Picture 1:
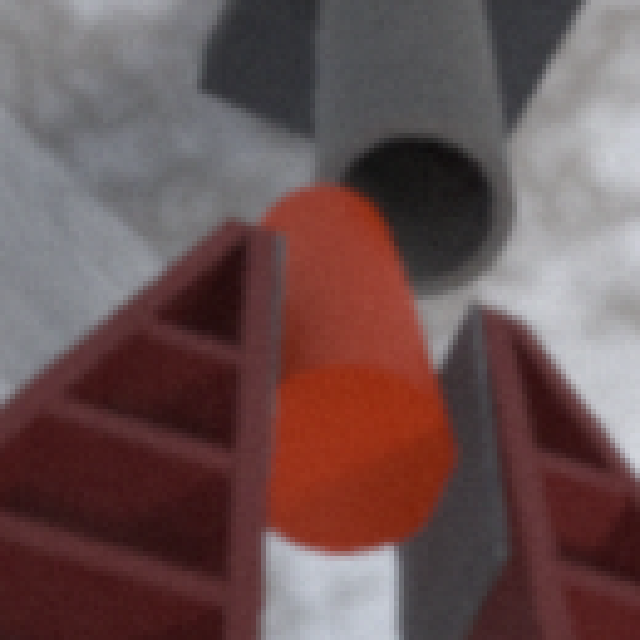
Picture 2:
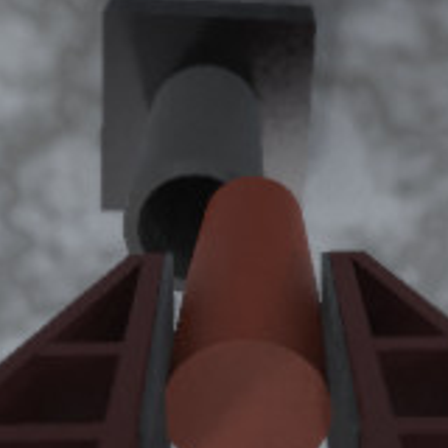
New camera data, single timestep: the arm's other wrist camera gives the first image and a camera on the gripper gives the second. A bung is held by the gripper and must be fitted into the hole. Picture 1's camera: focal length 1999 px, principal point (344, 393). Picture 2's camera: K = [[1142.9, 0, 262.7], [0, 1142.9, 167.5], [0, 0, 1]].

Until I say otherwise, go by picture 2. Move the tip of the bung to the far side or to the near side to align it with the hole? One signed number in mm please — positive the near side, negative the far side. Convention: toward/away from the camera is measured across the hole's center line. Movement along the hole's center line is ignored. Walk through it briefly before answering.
Picture 2: tip at (254, 220), hole at (195, 228)
Picture 1: tip at (321, 248), hole at (413, 210)
Let g be the gap along the axis, d the offset away from picture 2's camera, and s the offset to the right in picture 2
s ≈ 7.2 mm
In picture 2 it looks -1.6 mm out along the axis: 0.38 g + 0.92 d - 0.06 s = -1.6
In picture 1 it looks 2.8 mm out along the axis: 0.43 g - 0.79 d - 0.43 s = 2.8
Solving: g = 6.5 mm, d = -3.9 mm
Answer: -3.9
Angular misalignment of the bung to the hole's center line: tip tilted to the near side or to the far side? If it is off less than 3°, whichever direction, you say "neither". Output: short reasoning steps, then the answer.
If it were straight, the bung would be seen about 22° from end-on
It's seen about 27° from end-on
Its rear end leans 27 - 22 = 5° to the far side, so its tip points to the near side
Answer: near side
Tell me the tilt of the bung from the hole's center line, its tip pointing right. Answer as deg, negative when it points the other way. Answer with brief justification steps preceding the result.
Tip at (254, 220)
30 mm back along its center line: (248, 360)
If it were straight, that would be at (257, 337)
The difference has a component of 8.2 px left
At about 10.48 px/mm, that's 8.2 / 10.48 = 0.8 mm
Its rear end leans asin(0.8 / 30) = 2° that way, so its tip points right
Answer: 2
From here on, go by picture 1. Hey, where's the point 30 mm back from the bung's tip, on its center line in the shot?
(339, 408)
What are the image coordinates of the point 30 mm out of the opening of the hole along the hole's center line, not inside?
(424, 380)
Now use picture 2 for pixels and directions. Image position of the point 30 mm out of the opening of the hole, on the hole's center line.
(184, 340)
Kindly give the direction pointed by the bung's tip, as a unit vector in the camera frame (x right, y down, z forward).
[0.01, -0.41, 0.91]
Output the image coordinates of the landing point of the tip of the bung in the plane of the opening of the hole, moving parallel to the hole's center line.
(253, 201)
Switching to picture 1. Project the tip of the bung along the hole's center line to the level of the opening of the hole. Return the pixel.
(321, 216)
